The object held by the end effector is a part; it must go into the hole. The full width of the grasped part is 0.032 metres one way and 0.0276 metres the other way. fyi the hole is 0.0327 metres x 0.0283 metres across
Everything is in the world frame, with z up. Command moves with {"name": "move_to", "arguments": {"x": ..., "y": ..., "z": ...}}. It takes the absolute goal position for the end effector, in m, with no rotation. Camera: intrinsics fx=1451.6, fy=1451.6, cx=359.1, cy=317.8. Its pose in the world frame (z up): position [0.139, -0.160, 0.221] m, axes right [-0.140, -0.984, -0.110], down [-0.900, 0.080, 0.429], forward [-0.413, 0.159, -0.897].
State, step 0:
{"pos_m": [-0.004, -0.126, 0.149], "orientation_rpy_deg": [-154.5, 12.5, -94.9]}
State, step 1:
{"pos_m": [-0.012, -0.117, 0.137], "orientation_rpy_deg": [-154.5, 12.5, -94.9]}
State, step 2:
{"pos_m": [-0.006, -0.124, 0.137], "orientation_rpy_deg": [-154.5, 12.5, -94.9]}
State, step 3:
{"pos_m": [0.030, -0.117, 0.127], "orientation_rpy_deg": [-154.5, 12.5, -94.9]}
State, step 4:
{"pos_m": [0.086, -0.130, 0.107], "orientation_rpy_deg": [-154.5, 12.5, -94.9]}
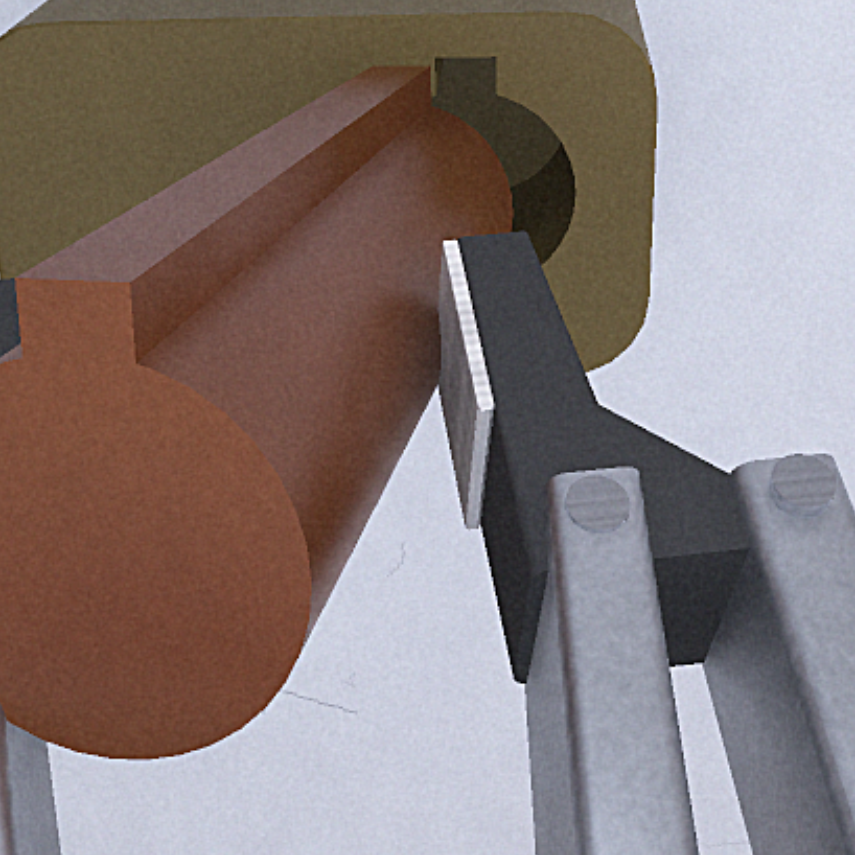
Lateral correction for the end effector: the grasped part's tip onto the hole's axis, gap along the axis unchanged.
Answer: {"name": "move_to", "arguments": {"x": 0.084, "y": -0.137, "z": 0.107}}
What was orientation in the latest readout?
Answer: [-154.5, 12.5, -94.9]
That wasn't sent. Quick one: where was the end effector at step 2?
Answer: [-0.006, -0.124, 0.137]
